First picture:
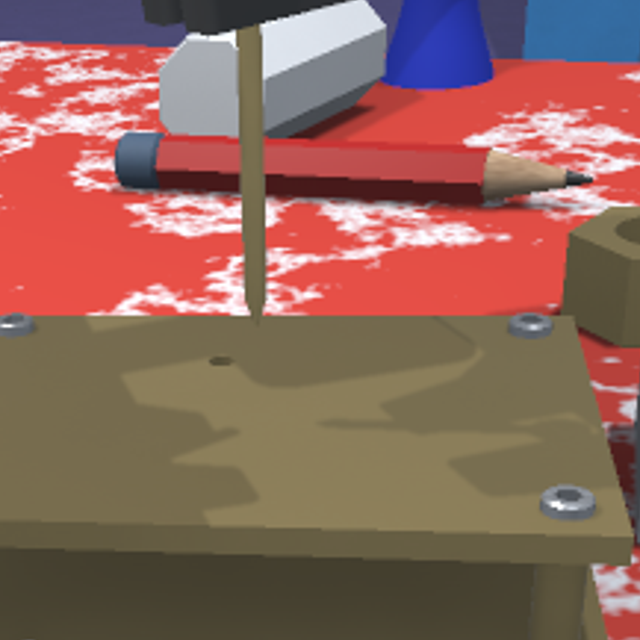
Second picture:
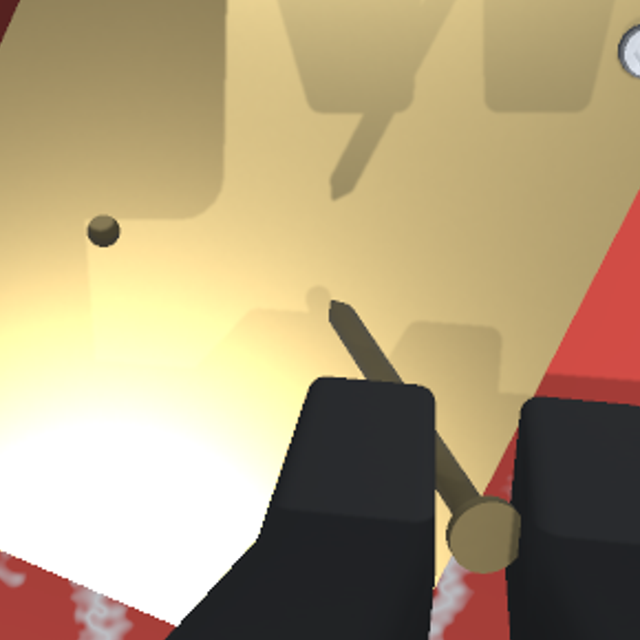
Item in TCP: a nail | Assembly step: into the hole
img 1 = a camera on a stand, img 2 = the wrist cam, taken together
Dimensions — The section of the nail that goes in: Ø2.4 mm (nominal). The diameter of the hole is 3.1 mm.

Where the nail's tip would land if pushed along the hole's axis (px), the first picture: (256, 429)
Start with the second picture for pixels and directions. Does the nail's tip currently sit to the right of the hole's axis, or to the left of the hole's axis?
Right
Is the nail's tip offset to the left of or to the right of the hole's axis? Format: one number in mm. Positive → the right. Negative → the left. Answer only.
20.7
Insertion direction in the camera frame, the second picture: [0.00, -0.18, 0.98]
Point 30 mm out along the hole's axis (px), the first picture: (220, 112)
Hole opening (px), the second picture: (103, 231)
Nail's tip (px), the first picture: (256, 327)
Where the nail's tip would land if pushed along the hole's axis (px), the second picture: (322, 267)
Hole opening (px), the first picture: (221, 361)
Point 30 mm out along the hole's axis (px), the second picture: (90, 319)
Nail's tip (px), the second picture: (332, 301)
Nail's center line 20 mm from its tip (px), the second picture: (390, 389)
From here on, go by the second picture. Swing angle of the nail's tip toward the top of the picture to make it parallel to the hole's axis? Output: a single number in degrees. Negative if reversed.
-5.1
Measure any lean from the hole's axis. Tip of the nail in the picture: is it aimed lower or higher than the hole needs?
higher
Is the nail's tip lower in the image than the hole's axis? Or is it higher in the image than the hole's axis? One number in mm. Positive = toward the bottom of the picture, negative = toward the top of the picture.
3.5
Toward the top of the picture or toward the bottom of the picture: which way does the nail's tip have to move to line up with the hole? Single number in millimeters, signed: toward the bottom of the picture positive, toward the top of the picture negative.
-3.5
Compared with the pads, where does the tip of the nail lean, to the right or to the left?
Left
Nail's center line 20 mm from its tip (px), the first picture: (252, 152)
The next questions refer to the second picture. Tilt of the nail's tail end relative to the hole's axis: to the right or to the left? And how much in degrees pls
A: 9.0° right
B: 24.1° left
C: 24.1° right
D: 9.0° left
A
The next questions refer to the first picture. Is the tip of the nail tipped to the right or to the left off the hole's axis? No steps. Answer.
Right
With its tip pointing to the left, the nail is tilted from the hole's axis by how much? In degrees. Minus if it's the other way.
-1.6
